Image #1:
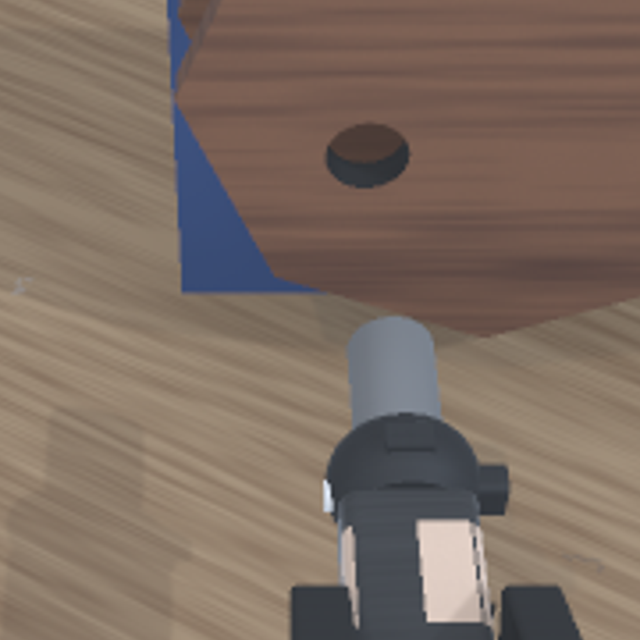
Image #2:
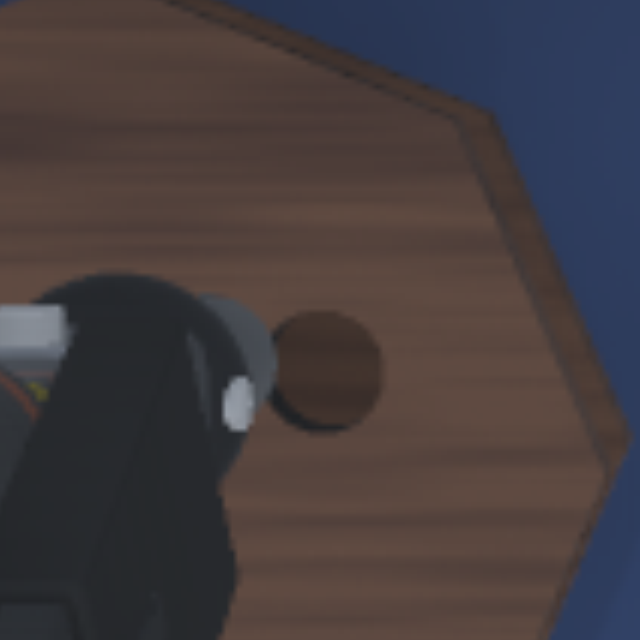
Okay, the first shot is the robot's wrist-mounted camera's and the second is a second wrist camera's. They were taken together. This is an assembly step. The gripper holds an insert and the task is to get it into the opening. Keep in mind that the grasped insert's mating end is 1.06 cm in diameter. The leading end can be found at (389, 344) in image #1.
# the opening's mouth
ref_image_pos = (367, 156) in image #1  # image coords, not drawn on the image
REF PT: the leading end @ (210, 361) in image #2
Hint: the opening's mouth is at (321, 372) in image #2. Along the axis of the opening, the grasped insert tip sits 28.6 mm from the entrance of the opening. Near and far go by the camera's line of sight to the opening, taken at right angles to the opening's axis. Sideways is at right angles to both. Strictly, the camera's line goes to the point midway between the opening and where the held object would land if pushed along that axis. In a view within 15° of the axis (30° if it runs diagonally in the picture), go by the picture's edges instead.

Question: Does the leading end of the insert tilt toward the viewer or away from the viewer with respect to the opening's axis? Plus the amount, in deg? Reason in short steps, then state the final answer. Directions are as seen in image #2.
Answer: If it were straight, the insert would be seen about 17° from end-on
It's seen about 18° from end-on
Its tail end leans 18 - 17 = 1° away from the viewer, so its leading end points toward the viewer
Answer: 1° toward

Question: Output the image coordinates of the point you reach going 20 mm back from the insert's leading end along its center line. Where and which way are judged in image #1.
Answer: (401, 474)

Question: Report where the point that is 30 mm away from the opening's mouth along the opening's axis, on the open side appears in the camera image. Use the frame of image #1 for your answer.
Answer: (378, 327)

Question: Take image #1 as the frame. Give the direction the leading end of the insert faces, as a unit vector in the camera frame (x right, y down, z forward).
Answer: [-0.02, -0.82, 0.57]

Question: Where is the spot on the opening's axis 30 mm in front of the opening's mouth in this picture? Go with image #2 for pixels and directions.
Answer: (230, 423)

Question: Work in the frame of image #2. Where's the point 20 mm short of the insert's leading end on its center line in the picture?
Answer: (125, 397)

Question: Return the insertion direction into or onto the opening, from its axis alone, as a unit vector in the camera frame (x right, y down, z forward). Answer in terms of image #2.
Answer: [0.01, -0.09, 1.00]

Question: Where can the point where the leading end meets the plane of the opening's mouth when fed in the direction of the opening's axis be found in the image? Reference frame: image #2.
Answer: (300, 319)

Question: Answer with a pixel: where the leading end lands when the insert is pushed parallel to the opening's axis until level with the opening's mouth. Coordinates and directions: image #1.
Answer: (378, 183)
